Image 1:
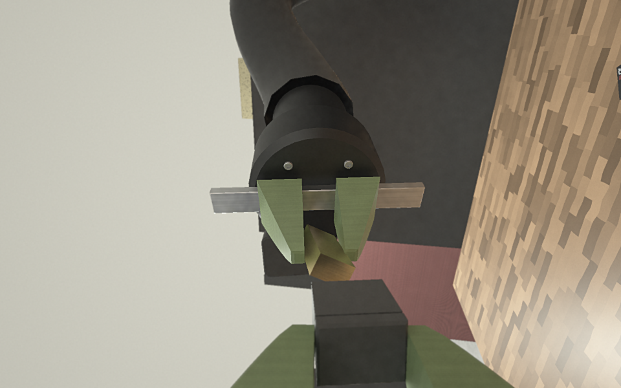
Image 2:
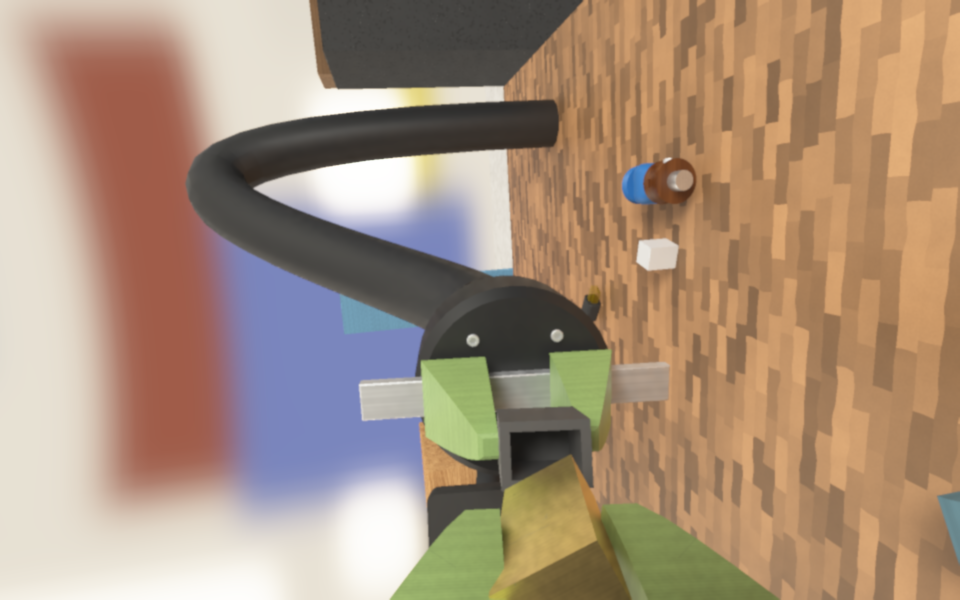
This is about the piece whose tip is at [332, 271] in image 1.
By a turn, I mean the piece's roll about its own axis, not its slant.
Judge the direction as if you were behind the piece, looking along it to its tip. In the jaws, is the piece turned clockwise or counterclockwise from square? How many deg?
counterclockwise, 27°
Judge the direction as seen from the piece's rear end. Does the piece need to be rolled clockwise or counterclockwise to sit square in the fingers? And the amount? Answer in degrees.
clockwise, 27°
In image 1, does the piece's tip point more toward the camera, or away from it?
toward
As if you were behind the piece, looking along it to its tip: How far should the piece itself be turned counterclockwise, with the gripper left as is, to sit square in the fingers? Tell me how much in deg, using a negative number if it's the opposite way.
-27
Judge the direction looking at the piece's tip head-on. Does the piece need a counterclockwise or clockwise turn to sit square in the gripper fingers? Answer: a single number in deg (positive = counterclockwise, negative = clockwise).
27
